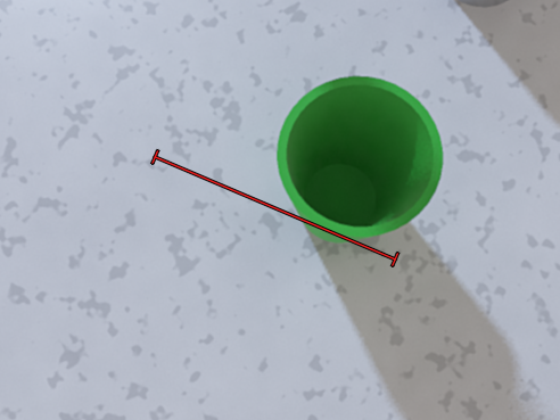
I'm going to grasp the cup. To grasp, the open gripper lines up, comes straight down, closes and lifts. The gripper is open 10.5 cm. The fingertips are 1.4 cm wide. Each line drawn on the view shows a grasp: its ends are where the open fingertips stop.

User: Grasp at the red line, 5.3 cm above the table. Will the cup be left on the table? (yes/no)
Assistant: yes
